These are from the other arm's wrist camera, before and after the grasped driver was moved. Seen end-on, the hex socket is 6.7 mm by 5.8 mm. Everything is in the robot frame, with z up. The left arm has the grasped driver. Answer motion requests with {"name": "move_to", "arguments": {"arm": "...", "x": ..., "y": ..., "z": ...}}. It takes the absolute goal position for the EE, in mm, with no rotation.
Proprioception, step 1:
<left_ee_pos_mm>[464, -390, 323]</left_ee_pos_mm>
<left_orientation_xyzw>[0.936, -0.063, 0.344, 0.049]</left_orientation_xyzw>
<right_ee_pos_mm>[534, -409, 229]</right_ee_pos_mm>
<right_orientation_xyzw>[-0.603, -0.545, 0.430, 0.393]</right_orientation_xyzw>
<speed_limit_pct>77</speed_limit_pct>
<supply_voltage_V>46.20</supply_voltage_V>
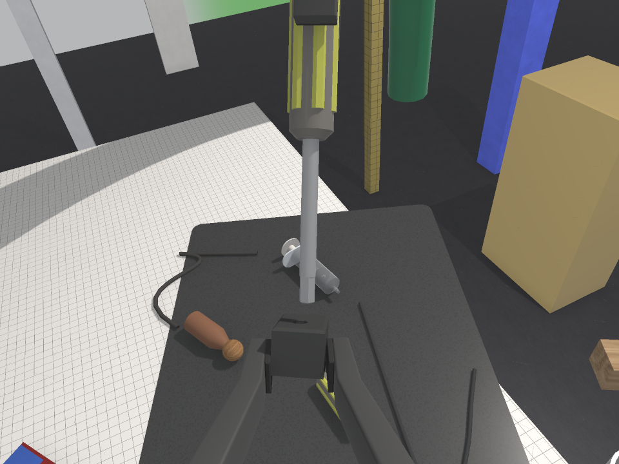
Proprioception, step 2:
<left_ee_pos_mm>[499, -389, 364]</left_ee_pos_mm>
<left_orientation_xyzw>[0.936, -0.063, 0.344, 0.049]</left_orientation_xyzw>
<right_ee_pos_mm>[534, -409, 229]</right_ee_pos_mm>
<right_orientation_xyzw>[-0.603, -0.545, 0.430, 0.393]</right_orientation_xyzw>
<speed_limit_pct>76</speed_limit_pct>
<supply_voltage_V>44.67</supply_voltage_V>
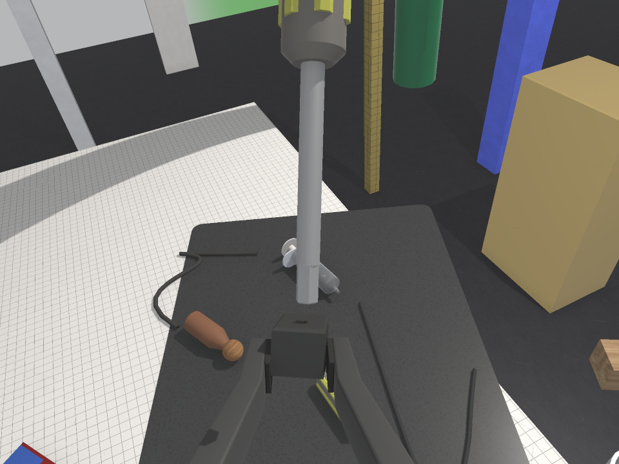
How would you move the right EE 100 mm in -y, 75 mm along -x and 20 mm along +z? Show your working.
Now at [534, -409, 229]
Move by [-75, -100, 20]
x: 534 - 75 = 459
y: -409 - 100 = -509
z: 229 + 20 = 249
Final answer: {"name": "move_to", "arguments": {"arm": "right", "x": 459, "y": -509, "z": 249}}
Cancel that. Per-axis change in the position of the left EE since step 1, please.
[35, 1, 41]
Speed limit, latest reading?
76%
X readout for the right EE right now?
534
